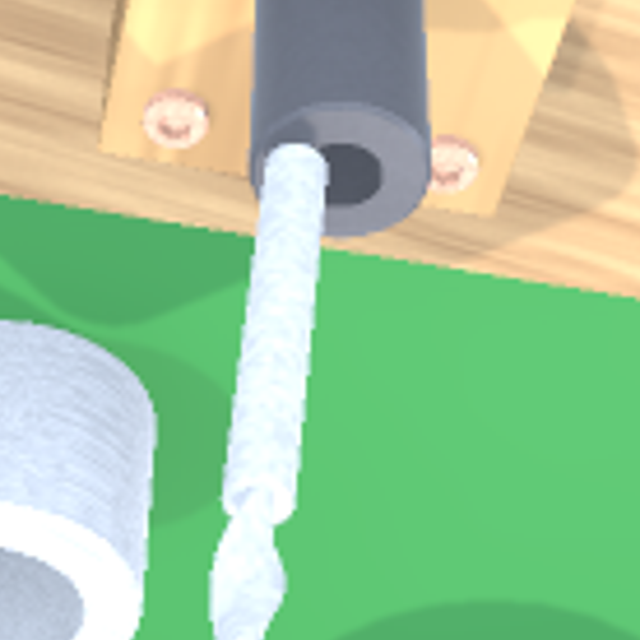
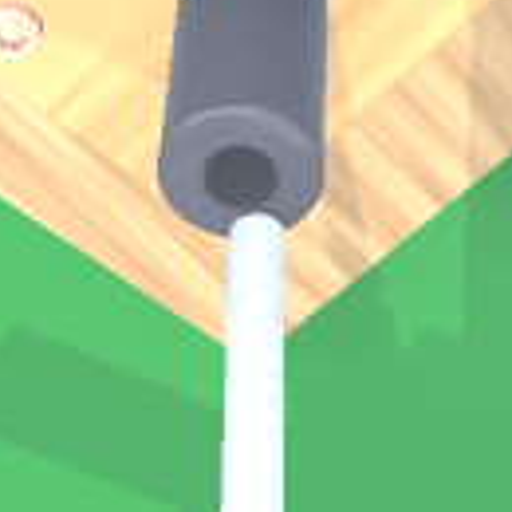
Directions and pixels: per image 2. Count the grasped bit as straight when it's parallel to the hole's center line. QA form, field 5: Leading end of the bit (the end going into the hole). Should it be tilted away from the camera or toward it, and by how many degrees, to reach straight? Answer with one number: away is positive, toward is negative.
5°
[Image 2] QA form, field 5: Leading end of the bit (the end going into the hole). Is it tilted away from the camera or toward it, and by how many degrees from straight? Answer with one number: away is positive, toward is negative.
-5°
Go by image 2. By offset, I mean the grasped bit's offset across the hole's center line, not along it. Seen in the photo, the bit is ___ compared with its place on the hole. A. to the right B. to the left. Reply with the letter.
A
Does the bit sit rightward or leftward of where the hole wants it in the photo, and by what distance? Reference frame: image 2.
Rightward, 1.5 mm
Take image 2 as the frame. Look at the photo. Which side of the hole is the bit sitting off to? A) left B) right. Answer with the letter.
B
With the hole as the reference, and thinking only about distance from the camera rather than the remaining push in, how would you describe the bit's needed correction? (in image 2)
Closer to the camera
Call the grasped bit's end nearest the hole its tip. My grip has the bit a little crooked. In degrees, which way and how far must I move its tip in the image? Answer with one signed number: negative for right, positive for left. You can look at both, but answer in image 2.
-2°
